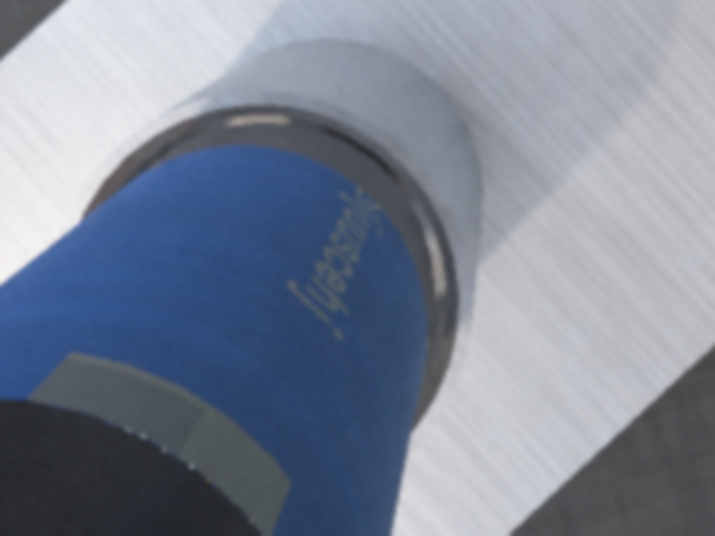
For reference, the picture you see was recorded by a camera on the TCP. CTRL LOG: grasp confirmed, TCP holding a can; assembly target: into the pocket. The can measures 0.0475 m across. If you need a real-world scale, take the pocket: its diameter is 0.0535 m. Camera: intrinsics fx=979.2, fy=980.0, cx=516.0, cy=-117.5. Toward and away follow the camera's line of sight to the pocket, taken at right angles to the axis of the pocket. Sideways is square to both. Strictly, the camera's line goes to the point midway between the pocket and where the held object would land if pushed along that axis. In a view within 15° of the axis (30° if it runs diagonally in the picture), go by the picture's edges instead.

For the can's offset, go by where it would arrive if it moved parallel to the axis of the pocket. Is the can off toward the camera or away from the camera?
toward the camera
